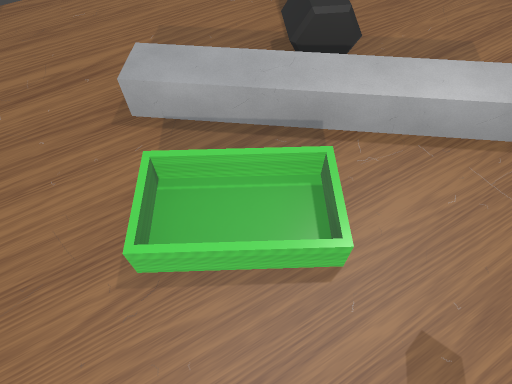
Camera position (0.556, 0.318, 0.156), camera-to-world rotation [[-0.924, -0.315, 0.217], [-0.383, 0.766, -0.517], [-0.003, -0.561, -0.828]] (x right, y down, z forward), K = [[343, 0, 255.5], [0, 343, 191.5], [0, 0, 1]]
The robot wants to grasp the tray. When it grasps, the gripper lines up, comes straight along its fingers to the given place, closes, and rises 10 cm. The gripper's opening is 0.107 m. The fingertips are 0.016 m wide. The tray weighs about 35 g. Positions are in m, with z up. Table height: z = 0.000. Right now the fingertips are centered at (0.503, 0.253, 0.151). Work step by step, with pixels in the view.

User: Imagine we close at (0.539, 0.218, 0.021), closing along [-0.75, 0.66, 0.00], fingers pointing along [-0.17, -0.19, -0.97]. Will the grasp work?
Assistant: Open fingertips: (312, 126) and (457, 304)
Their height above the table: 0.021 m
Way in: clear.
The fingers overlap it by 0.003 m from their tips.
They meet a corner or a slope.
That's too steep for friction to hold.
Answer: No.
